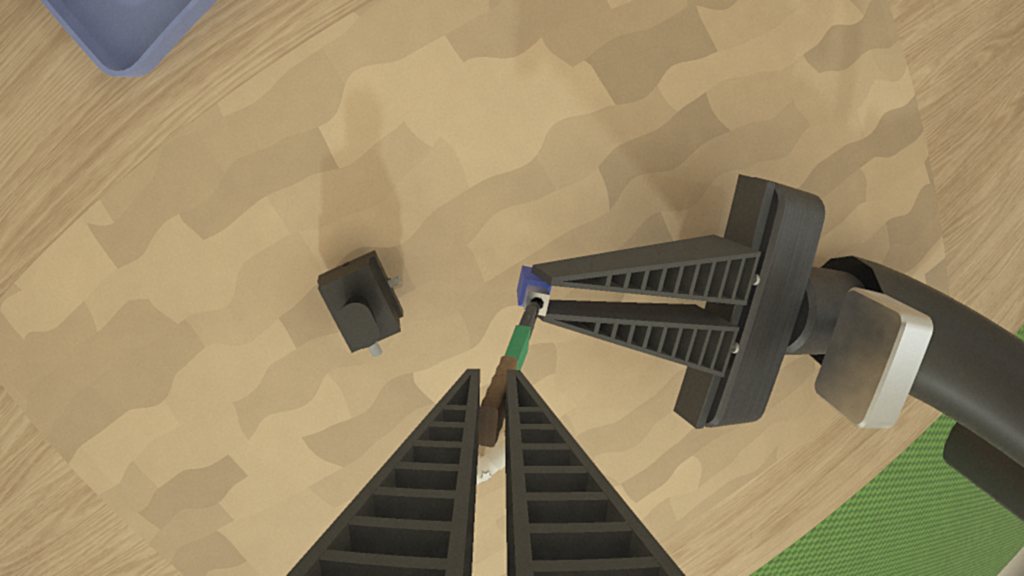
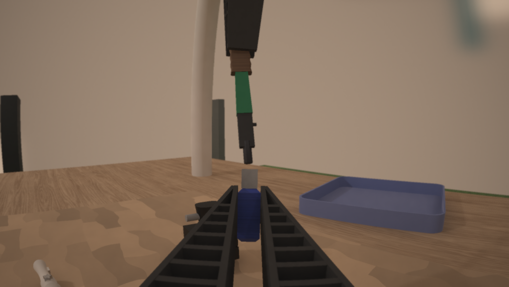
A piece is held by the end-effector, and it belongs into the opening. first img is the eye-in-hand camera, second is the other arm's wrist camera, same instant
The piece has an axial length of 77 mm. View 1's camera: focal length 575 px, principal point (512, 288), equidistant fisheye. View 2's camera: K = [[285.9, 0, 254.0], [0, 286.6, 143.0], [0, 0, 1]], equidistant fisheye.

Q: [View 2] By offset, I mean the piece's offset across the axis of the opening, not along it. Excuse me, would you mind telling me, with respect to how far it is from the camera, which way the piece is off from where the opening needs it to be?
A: Too far from the camera

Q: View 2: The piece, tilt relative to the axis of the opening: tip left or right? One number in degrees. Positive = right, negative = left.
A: 6

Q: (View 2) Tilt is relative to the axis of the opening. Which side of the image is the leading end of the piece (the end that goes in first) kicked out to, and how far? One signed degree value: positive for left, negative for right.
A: -6°

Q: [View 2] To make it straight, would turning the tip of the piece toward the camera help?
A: No

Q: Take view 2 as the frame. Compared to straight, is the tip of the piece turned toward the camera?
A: Yes

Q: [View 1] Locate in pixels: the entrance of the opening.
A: (536, 303)

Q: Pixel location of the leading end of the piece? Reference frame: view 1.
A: (533, 307)

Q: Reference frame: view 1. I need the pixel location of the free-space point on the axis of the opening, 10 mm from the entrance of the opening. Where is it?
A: (538, 312)

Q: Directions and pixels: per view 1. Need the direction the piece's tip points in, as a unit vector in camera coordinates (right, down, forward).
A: [0.17, -0.32, 0.93]

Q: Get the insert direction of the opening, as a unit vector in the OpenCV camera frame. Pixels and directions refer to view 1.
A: [-0.02, -0.26, 0.97]

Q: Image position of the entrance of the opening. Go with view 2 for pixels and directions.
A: (249, 169)

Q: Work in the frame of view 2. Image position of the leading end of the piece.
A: (248, 163)

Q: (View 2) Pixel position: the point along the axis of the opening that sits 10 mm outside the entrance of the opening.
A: (250, 149)

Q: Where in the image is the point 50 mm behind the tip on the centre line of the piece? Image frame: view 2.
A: (241, 76)

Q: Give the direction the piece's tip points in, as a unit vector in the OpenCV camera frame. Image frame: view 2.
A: [0.08, 0.95, -0.30]

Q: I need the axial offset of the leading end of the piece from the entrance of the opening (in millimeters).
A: 3.1 mm

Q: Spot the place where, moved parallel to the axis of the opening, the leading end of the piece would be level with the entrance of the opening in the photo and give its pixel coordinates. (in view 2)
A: (248, 169)

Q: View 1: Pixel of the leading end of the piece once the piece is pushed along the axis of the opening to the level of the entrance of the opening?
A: (533, 305)
